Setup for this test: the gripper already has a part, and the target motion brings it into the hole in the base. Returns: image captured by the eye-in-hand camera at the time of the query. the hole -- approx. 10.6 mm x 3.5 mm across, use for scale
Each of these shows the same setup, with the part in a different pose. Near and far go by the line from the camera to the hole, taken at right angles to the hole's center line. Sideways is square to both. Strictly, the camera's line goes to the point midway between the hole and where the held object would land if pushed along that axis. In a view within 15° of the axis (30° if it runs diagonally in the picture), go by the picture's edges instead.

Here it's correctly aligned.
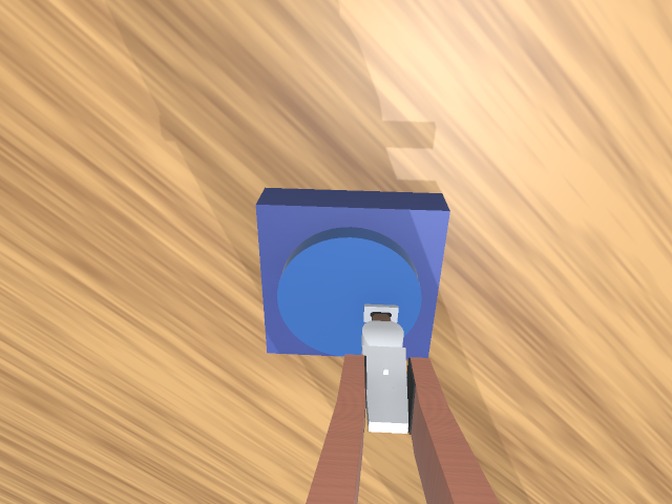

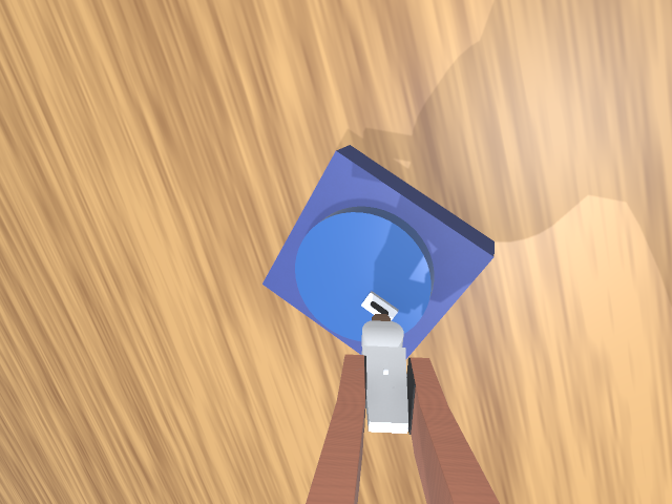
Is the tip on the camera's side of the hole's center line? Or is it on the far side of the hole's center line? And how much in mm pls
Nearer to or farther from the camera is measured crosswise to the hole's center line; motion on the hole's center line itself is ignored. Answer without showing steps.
far side, 0.4 mm
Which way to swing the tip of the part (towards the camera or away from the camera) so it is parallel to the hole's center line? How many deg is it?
away, 1°
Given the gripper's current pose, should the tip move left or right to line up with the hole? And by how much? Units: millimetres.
left, 2.2 mm

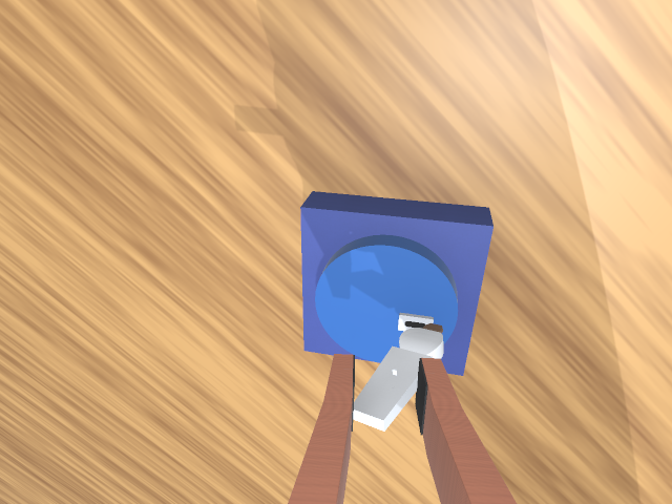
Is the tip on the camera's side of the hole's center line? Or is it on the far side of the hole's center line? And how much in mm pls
camera's side, 3.0 mm
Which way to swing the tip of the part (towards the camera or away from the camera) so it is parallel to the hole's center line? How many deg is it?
towards, 2°
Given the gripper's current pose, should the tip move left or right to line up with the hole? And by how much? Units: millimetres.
left, 9.7 mm
